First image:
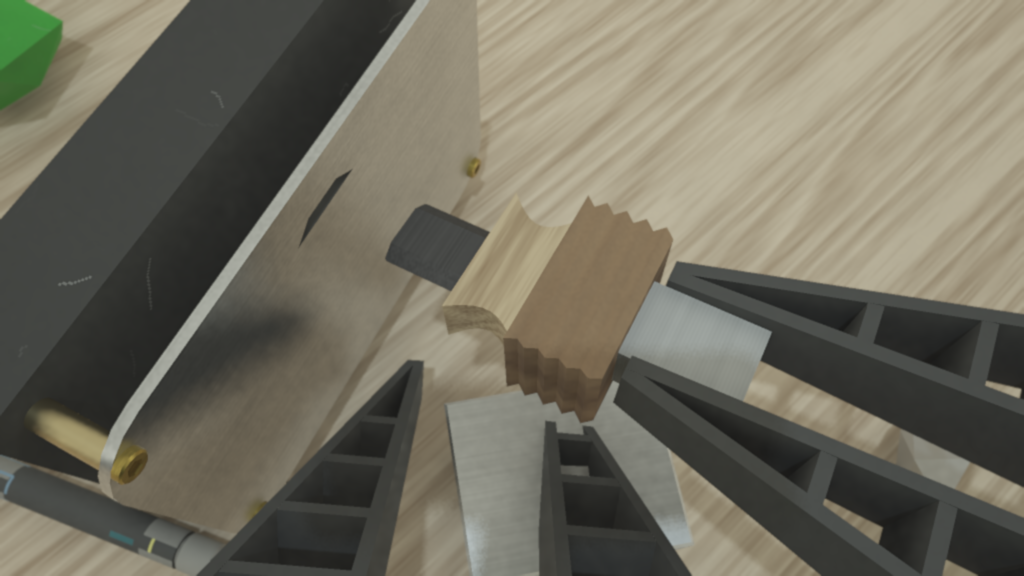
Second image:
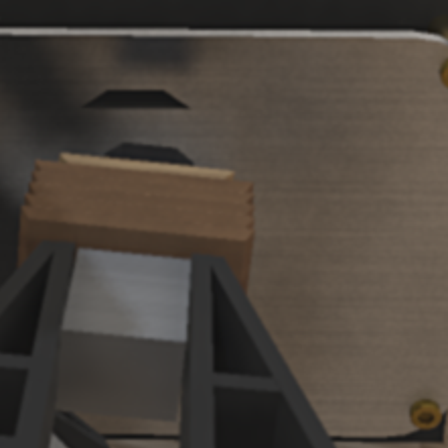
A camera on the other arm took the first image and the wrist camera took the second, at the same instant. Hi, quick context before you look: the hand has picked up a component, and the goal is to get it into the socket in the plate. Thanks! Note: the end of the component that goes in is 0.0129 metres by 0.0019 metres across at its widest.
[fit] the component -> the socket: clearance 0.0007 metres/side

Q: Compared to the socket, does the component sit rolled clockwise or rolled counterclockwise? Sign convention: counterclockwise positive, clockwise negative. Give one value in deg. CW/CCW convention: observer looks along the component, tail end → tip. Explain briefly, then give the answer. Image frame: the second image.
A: Across its tip, its midline runs from [109, 146] to [190, 154]
Matched to the socket, that would run from [109, 149] to [190, 151]
So it's rolled about 5° clockwise
So: -5
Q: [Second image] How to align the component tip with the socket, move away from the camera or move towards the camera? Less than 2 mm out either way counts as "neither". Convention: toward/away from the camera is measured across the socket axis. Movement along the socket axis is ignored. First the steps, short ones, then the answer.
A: The second image: tip at [149, 150], socket at [136, 99]
The first image: tip at [403, 227], socket at [324, 202]
Let g be the gap along the axis, d the offset away from the second image's camera, and s the offset to the right in the second image
s ≈ 2.7 mm
In the second image it looks 7.2 mm out along the axis: 0.46 g + 0.89 d - 0.01 s = 7.2
In the first image it looks 13.3 mm out along the axis: 0.91 g + 0.37 d + 0.17 s = 13.3
Solving: g = 13.7 mm, d = 1.0 mm
So: neither
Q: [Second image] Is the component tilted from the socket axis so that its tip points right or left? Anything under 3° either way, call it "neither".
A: neither
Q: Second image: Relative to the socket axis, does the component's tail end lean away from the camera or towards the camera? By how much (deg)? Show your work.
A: If it were straight, the component would be seen about 30° from end-on
It's seen about 24° from end-on
Its tail end leans 30 - 24 = 6° towards the camera, so its tip points away from the camera
So: towards, 6°
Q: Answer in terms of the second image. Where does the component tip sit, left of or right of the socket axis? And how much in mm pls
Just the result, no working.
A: right, 2.7 mm
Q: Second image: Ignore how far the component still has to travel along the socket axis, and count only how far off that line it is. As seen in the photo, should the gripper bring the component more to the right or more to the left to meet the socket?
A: It should bring it more to the left.
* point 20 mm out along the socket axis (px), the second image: [129, 165]
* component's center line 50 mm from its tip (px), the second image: [126, 329]
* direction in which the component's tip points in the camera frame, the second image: [0.03, -0.37, 0.93]
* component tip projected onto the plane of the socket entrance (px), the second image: [152, 106]
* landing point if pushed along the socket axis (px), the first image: [333, 194]
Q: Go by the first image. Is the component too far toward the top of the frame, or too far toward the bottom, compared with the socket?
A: Too far toward the top
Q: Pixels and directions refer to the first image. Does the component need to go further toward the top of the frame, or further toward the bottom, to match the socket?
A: Further toward the bottom
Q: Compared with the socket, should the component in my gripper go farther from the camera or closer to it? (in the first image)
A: It should go closer to the camera.
